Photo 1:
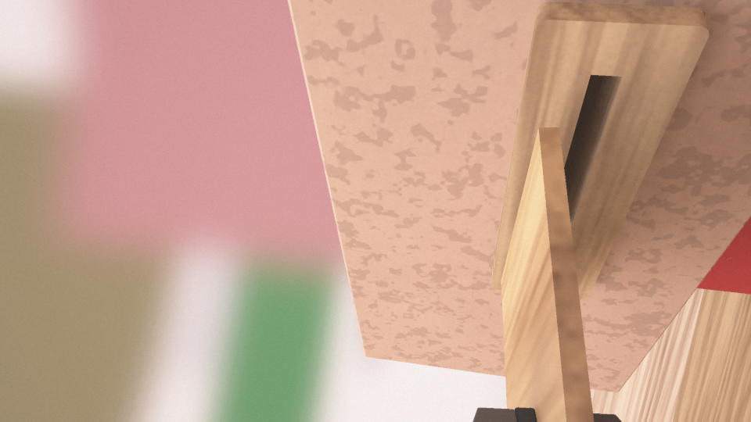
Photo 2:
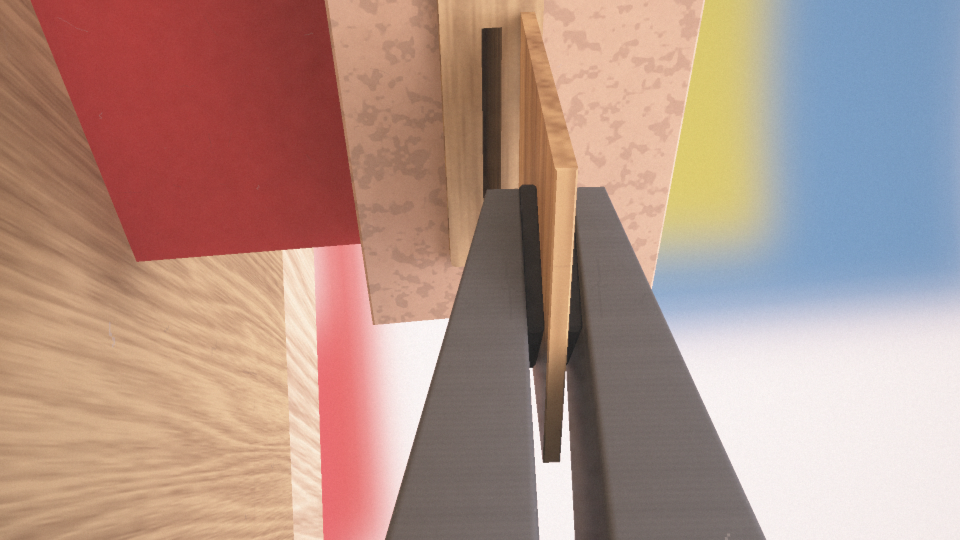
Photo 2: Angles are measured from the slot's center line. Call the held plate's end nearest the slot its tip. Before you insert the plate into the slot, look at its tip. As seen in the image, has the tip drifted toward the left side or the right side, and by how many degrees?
The right side, 4 degrees
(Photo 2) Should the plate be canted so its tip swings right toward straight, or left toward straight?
Left
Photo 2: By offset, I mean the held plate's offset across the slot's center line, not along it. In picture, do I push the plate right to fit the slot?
No
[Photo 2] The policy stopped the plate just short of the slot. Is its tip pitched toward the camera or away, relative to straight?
Its tip is pitched away from the camera.
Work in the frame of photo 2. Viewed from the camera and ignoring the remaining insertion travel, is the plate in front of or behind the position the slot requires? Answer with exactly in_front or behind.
in_front
